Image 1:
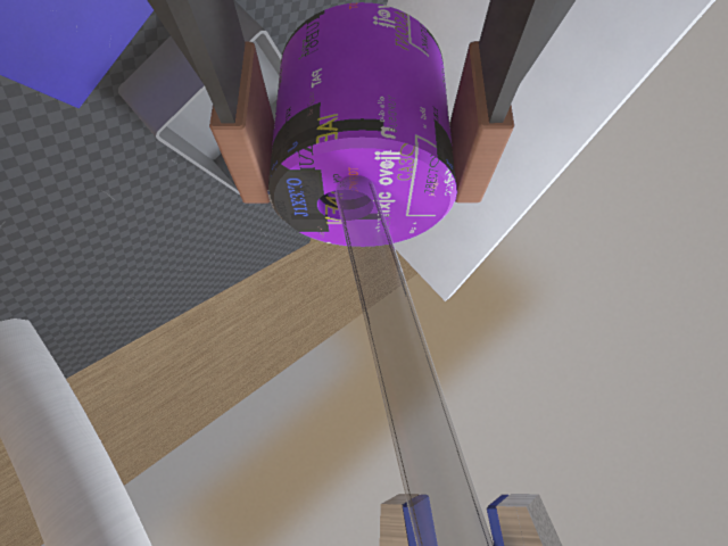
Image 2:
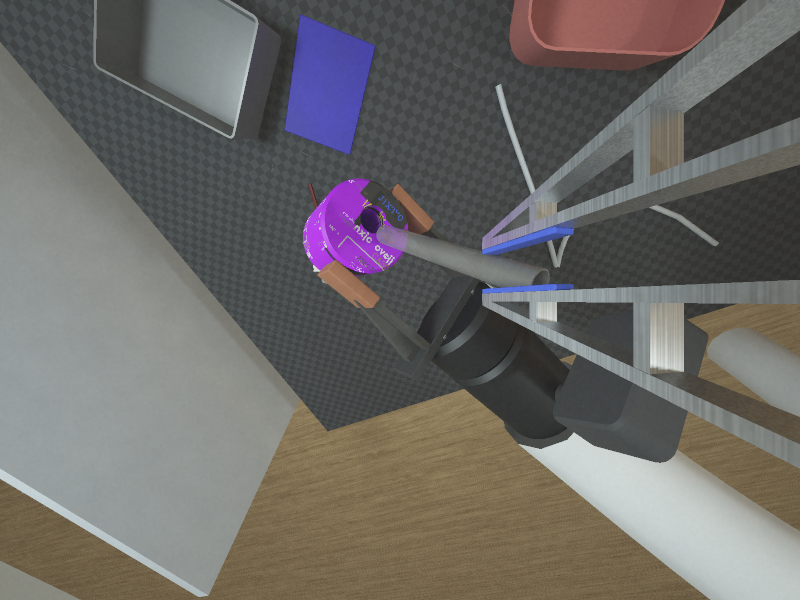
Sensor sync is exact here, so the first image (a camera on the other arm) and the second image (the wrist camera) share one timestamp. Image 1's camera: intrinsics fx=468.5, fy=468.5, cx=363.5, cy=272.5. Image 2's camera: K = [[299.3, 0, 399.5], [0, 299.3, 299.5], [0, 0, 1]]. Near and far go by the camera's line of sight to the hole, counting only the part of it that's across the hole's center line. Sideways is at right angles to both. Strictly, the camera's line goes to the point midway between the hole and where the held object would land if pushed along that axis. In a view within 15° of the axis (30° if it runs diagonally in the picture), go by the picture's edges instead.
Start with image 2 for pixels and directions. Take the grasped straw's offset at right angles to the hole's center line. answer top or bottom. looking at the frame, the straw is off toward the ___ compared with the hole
bottom

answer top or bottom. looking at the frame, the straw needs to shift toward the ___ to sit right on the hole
top

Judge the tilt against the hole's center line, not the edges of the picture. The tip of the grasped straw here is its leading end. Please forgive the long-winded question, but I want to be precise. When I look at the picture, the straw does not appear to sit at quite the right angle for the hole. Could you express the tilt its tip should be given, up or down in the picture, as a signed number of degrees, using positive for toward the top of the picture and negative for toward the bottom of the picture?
-21°
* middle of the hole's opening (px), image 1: (345, 205)
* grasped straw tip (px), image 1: (355, 192)
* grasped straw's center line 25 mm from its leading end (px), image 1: (376, 266)
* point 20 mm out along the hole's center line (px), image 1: (344, 276)
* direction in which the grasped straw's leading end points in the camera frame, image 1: [-0.18, -0.72, 0.67]
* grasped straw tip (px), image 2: (384, 234)
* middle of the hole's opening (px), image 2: (373, 219)
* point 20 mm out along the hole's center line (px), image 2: (391, 208)
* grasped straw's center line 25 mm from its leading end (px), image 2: (413, 243)
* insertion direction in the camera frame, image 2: [-0.48, 0.00, 0.88]
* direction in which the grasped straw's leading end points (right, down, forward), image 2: [-0.56, -0.33, 0.76]
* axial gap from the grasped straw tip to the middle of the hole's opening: 1.9 mm
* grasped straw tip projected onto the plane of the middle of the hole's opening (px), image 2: (382, 235)
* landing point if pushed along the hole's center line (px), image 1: (355, 185)

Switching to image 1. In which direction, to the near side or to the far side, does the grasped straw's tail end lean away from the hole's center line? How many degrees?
19° to the near side

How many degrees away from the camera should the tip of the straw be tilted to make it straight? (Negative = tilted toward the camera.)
-19°
